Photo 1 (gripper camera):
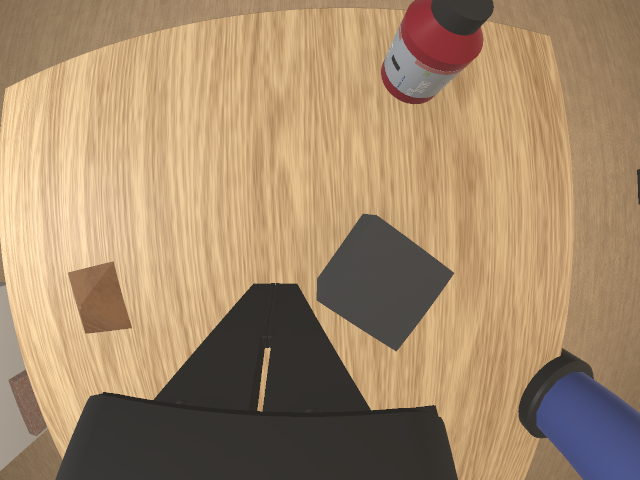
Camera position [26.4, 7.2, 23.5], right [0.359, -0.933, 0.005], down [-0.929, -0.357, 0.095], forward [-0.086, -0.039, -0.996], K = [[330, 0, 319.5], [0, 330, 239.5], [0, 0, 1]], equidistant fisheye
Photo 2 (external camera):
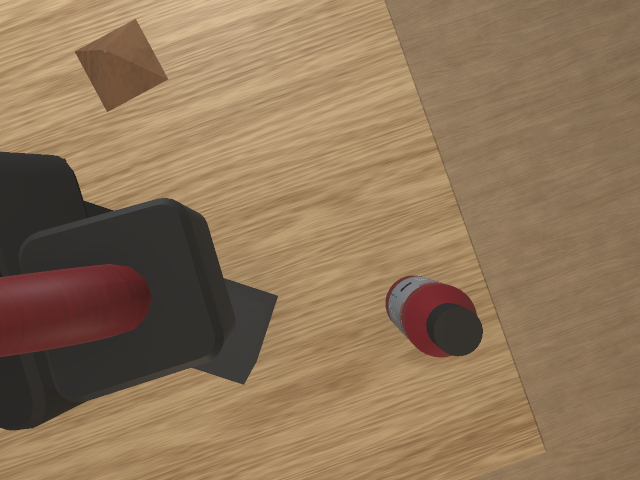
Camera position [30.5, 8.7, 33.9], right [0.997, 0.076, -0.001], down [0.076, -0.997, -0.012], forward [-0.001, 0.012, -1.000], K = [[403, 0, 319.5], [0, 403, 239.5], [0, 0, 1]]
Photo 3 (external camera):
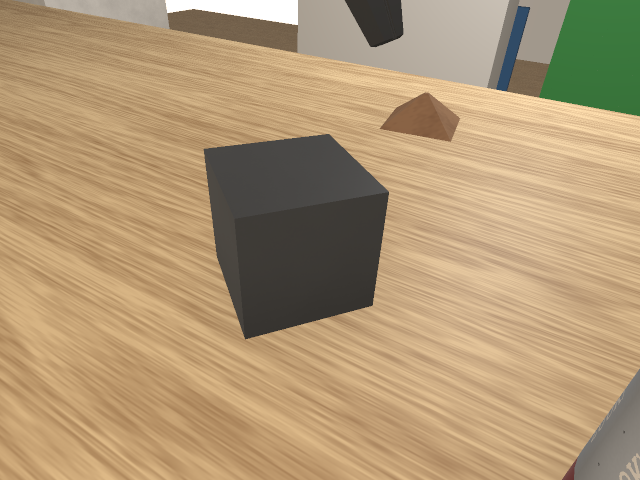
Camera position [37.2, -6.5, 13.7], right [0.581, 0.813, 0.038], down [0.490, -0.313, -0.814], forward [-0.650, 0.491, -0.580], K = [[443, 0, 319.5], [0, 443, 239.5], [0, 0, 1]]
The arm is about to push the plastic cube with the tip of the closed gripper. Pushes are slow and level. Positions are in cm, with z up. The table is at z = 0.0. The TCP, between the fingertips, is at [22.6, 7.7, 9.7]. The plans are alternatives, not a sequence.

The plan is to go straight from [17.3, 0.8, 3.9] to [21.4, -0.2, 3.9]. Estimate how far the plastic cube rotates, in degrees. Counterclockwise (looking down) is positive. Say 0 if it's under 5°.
15

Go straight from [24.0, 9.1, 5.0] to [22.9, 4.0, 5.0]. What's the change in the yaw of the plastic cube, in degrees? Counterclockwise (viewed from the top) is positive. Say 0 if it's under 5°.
20

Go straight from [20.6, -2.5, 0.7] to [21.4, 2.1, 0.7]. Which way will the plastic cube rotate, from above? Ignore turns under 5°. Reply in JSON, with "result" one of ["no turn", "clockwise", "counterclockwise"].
{"result": "clockwise"}

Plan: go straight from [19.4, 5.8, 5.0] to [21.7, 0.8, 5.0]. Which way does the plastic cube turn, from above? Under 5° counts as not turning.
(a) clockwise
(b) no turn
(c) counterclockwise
c

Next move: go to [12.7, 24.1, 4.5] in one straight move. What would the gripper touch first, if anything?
Nothing
